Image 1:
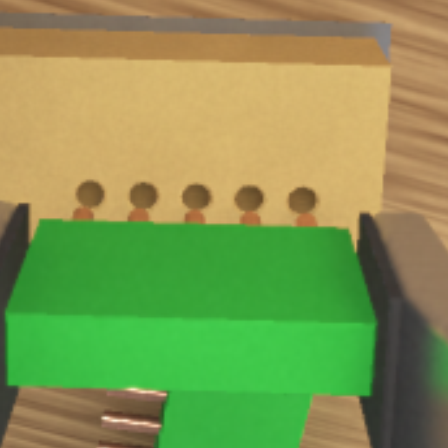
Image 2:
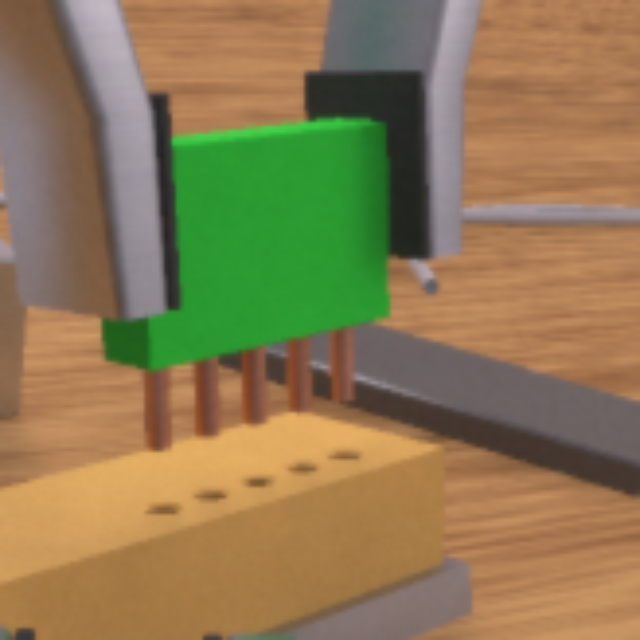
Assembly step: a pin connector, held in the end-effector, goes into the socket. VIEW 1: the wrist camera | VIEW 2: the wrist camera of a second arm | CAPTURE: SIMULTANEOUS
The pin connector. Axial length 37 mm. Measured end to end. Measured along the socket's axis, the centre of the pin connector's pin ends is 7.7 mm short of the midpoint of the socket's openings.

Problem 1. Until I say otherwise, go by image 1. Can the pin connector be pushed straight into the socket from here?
Yes. It's lined up and straight, so slide it straight in.
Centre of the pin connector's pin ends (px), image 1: [194, 219]
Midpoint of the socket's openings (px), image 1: [195, 198]
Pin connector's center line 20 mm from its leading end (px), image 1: [192, 285]
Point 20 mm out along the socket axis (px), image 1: [193, 257]
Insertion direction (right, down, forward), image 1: [0.01, -0.25, 0.97]
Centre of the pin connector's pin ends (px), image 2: [255, 422]
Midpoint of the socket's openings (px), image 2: [257, 480]
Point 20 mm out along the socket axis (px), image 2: [253, 327]
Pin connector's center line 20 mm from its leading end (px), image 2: [251, 266]
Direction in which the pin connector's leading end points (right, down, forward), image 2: [0.04, 0.97, 0.22]
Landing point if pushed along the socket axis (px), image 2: [256, 480]
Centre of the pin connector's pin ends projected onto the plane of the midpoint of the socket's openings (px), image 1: [195, 198]
